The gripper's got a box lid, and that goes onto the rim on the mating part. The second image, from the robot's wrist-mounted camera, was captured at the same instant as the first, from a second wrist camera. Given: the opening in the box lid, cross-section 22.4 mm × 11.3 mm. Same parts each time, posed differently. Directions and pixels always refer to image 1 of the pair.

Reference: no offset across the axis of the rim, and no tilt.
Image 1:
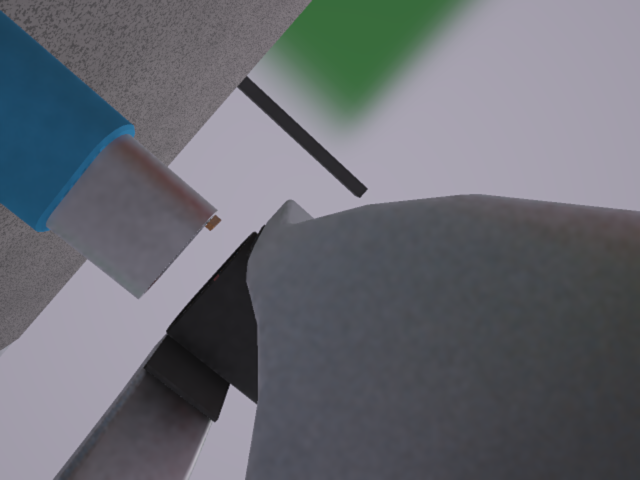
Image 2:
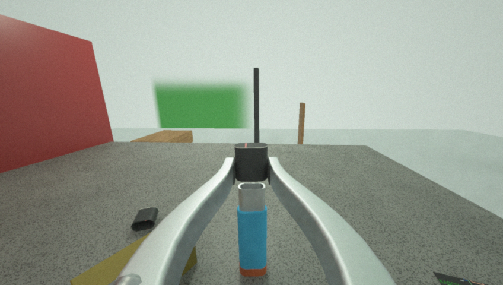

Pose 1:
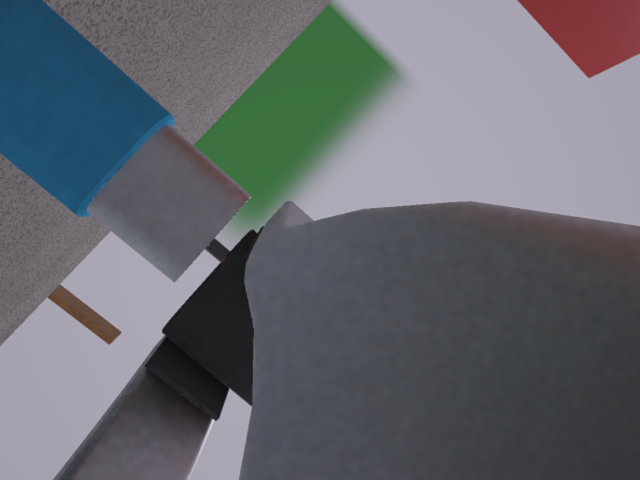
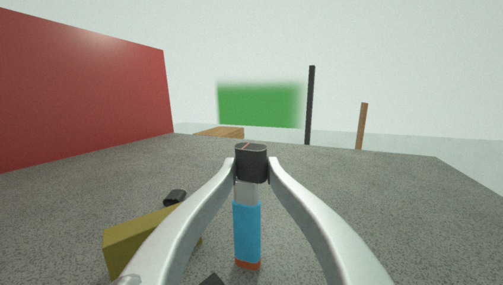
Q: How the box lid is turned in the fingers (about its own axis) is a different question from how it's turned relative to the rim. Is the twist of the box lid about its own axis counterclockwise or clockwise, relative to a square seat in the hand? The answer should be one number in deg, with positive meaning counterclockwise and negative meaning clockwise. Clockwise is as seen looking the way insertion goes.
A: -22.5

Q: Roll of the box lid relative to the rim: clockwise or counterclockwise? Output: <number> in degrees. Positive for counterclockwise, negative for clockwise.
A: -5.4

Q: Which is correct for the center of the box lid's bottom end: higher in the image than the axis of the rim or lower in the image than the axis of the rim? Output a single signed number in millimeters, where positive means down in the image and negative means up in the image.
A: 6.2

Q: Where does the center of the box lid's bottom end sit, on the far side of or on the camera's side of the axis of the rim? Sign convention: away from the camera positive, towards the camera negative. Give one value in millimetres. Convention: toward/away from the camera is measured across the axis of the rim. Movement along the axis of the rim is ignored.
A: -2.2

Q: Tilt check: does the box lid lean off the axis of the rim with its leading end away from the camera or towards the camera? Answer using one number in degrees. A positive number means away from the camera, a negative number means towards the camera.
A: 5.0

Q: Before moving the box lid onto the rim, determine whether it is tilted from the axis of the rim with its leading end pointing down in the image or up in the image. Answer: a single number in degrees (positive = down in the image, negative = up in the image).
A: -0.4

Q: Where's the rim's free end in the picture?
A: (213, 238)

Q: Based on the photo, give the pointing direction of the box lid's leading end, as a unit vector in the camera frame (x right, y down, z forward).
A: [-0.75, -0.66, -0.08]

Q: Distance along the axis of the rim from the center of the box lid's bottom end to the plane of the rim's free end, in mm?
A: 4.0 mm

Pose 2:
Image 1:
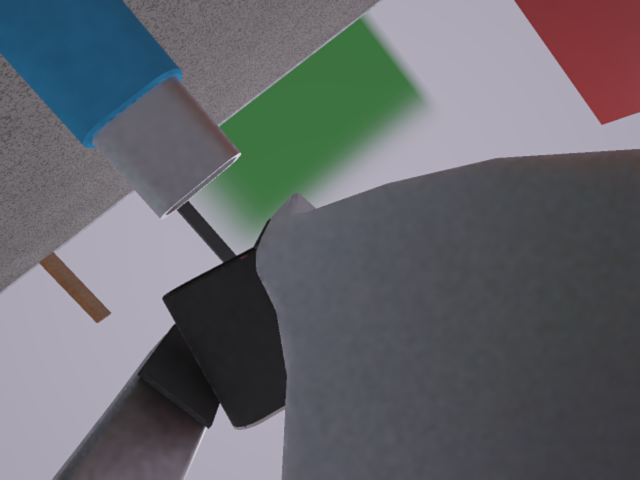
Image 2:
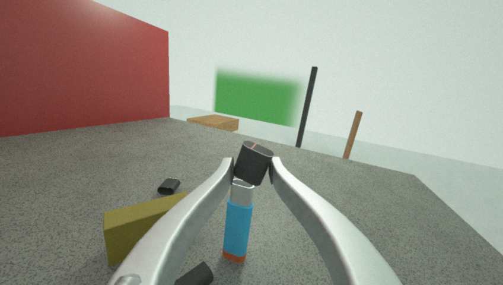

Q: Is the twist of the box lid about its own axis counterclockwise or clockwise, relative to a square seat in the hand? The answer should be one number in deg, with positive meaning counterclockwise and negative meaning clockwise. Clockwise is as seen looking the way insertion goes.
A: -17.6

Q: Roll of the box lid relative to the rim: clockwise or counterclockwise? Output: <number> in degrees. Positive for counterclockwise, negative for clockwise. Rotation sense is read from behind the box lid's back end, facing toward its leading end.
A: 0.3

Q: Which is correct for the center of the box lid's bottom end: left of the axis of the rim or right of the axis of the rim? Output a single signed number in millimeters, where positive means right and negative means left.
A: -6.7

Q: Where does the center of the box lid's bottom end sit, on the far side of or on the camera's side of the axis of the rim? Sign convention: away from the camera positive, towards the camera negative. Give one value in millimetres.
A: -13.9

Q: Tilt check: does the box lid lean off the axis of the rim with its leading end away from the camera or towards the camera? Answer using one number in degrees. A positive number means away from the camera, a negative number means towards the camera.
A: 0.1

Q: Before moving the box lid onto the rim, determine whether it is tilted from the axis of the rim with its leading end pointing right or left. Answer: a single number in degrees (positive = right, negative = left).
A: 13.1

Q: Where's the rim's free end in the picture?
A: (201, 186)

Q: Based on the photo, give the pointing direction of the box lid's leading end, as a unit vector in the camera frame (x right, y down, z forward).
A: [-0.45, -0.89, -0.10]

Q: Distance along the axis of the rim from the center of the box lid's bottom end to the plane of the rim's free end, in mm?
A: 14.6 mm

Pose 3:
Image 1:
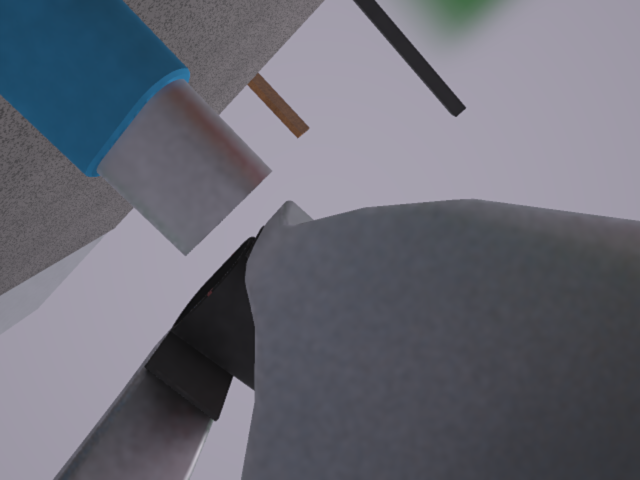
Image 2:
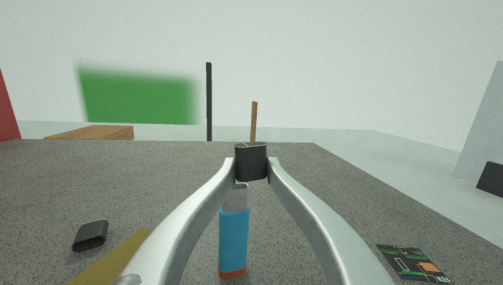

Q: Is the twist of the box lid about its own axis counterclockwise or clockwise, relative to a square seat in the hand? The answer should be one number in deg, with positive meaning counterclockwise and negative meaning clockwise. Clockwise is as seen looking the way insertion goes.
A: 18.3

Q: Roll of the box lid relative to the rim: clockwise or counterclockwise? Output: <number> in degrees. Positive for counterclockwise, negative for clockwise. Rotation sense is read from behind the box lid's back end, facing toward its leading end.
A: 3.1

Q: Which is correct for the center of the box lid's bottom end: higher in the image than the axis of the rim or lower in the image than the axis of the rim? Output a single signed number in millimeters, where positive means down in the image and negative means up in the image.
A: 10.6

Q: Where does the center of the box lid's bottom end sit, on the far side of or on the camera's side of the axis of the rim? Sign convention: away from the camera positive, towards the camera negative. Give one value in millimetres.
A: 7.1

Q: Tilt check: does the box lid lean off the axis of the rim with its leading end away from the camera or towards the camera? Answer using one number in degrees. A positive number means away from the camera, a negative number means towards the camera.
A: -2.5

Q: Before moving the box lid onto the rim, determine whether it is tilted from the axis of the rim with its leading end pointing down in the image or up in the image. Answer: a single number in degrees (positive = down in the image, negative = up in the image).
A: 6.1

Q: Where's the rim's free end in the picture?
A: (228, 214)

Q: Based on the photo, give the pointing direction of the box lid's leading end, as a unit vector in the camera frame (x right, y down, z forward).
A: [-0.75, -0.63, -0.22]

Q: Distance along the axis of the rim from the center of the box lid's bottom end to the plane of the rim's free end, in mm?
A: 6.5 mm

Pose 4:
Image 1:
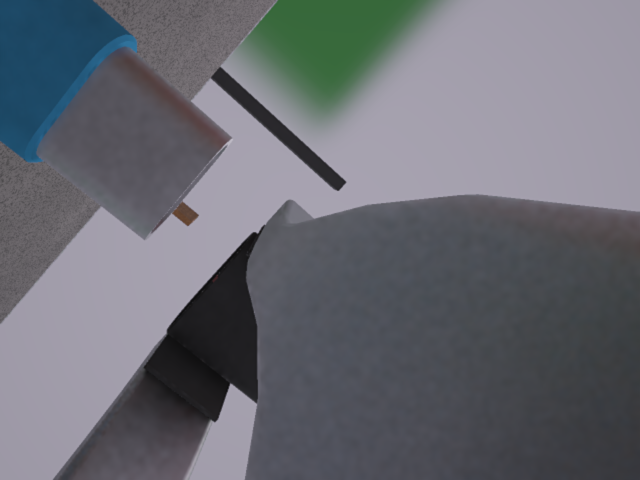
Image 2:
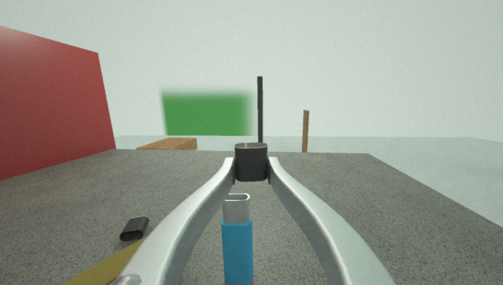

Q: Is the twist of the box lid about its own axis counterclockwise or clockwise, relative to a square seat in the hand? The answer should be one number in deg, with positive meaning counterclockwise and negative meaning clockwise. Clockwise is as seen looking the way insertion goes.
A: 2.5

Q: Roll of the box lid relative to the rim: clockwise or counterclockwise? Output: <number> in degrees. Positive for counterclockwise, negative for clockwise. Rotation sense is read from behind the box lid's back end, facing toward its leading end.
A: 3.9

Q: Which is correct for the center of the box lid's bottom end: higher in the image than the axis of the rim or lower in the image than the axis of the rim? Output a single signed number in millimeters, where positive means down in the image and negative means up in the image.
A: 9.7

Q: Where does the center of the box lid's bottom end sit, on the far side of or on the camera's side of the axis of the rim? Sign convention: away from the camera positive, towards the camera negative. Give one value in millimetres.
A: 10.1

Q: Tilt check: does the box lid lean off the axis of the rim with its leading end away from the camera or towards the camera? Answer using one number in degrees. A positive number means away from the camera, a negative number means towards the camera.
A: 2.2

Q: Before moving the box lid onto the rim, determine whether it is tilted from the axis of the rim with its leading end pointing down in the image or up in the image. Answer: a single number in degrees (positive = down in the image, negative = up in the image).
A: -1.0

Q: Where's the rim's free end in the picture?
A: (189, 189)

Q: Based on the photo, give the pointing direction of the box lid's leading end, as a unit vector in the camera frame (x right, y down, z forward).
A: [-0.74, -0.65, -0.16]

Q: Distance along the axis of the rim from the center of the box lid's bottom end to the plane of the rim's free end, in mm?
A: 12.6 mm
